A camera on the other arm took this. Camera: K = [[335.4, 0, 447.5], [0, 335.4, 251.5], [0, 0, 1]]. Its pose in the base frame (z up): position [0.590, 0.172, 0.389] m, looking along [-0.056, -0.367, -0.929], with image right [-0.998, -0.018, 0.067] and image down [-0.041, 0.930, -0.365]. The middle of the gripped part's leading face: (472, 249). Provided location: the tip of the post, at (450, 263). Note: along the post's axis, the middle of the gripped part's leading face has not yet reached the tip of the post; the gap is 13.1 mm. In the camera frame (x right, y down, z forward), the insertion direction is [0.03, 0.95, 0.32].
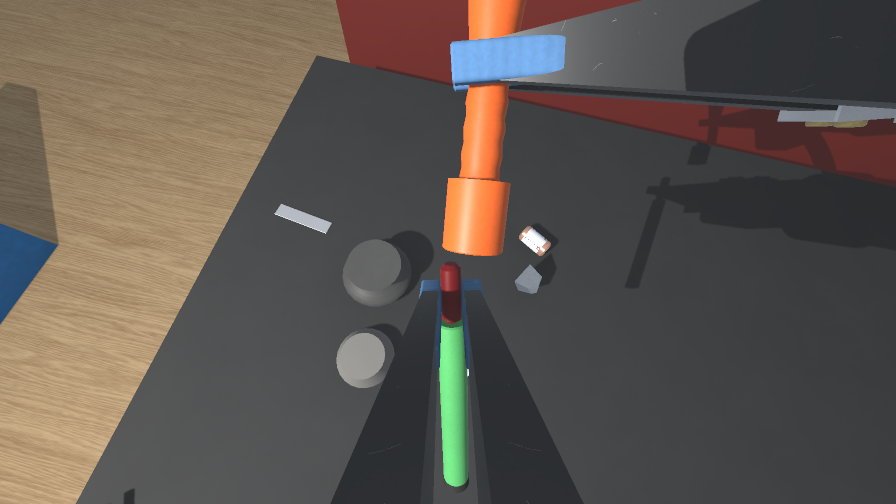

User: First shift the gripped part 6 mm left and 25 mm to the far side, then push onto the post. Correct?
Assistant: Not yet. Swing the gripped part's rear end 6° left and 8° to the near side, pivoting on its leading end. Then make that move, and push it straight on.
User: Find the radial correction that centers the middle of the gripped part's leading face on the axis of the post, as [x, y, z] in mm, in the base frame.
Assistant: [4.6, -16.2, -20.0]
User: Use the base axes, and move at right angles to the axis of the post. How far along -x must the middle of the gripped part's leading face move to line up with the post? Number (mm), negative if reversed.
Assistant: -5
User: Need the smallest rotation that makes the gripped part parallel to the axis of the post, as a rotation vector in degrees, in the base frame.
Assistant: [-8, 4, 6]
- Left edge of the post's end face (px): (444, 263)
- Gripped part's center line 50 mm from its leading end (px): (494, 31)
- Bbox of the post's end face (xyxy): [444, 261, 456, 265]
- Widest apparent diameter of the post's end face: 12 px
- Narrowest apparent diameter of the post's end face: 4 px
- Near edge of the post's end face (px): (450, 265)
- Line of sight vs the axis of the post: 69°
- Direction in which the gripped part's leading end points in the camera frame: [-0.08, 0.98, 0.18]
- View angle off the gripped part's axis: 80°
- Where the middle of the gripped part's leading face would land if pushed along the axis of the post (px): (472, 296)
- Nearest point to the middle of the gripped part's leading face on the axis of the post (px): (449, 225)
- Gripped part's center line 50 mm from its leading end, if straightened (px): (471, 17)
